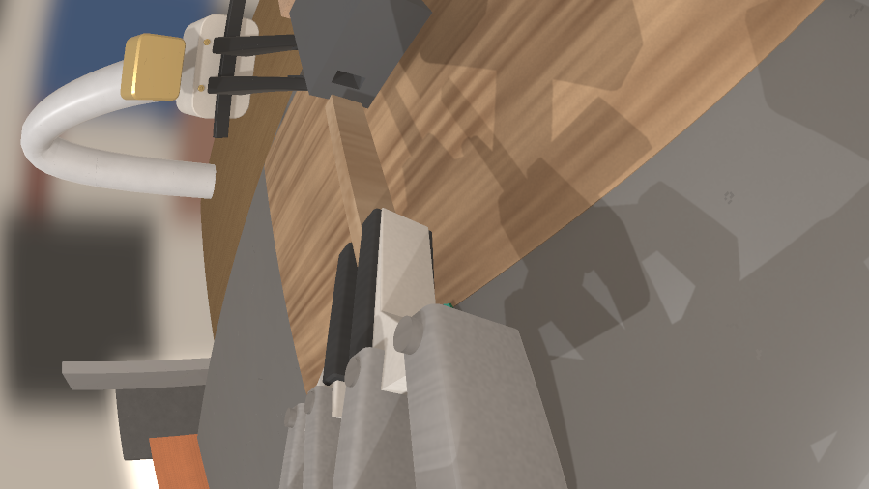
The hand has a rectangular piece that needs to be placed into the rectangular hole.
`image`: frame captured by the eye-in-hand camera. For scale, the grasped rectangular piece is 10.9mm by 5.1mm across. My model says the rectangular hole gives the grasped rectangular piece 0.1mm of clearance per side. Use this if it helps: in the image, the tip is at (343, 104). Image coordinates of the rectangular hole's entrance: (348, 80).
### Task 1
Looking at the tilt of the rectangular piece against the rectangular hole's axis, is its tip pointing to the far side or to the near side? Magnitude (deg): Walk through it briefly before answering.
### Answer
Tip at (343, 104)
30 mm back along its center line: (358, 166)
If it were straight, that would be at (367, 171)
The difference has a component of 6.6 px to the near side
At about 2.34 px/mm, that's 6.6 / 2.34 = 2.8 mm
Its rear end leans asin(2.8 / 30) = 5° that way, so its tip points to the far side
Answer: 5° to the far side

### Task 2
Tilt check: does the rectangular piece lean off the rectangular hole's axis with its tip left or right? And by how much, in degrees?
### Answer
3° right

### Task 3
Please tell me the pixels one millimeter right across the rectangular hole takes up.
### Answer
2.9

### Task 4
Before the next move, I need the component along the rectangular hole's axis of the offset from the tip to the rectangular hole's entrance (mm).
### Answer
12.1

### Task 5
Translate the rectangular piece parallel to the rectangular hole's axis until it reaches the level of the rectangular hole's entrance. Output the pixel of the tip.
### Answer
(336, 83)

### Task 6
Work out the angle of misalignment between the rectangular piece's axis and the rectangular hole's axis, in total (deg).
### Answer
6
